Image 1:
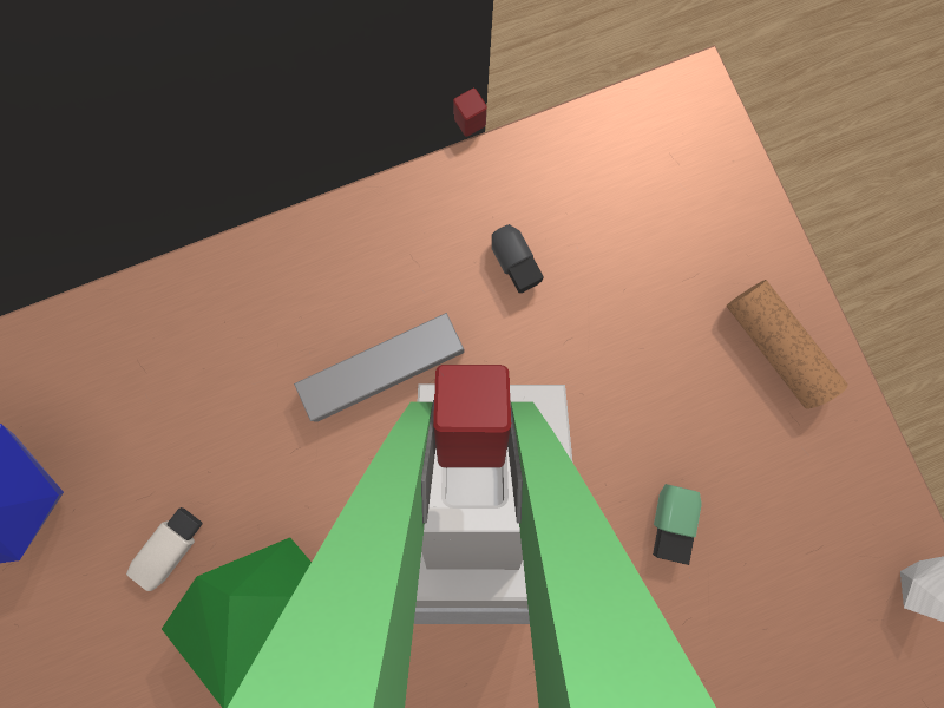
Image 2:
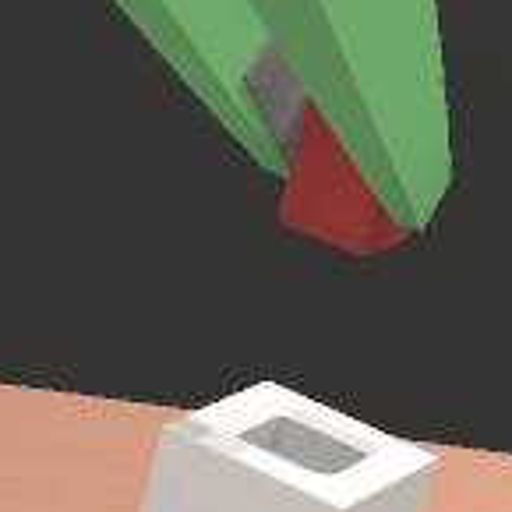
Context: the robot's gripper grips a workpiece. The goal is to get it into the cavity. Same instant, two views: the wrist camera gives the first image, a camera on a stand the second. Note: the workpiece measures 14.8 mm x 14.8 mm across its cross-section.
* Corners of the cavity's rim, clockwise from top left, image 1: (446, 448), (502, 448), (504, 504), (445, 504)
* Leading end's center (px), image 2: (341, 231)
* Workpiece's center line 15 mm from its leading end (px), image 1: (472, 407)
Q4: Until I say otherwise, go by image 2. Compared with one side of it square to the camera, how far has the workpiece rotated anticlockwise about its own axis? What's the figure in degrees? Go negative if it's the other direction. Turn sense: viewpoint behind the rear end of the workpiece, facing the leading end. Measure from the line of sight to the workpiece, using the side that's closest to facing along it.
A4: -24
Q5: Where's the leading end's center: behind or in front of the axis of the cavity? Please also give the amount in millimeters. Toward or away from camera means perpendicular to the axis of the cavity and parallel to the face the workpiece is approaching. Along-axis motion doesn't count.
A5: In front, 2.5 mm
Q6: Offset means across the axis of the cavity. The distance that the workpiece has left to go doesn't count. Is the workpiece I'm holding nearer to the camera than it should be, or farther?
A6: It's nearer than it should be.
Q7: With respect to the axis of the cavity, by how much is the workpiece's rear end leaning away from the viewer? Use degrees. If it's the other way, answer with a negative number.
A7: 0
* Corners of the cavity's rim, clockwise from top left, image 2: (230, 431), (283, 407), (374, 448), (323, 474)
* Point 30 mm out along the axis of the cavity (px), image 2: (353, 253)
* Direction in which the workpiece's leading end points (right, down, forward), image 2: [-0.23, 0.91, 0.36]
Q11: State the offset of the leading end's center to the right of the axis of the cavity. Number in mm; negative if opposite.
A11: -2.5
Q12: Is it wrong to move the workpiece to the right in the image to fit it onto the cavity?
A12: No
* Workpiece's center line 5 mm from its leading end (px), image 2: (350, 199)
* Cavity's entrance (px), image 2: (303, 440)
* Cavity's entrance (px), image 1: (474, 475)
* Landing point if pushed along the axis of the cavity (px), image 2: (285, 441)
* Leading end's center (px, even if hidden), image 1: (471, 437)
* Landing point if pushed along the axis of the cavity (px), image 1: (470, 487)
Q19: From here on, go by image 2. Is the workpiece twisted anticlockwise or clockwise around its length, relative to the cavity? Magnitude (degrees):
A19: 0°
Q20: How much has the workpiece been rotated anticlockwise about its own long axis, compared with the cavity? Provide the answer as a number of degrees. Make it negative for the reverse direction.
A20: 0
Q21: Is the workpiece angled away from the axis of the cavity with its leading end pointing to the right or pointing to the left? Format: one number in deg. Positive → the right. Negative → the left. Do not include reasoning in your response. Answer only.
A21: 0
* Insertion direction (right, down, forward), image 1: [-0.01, 0.52, 0.85]
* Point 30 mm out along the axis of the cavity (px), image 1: (476, 430)
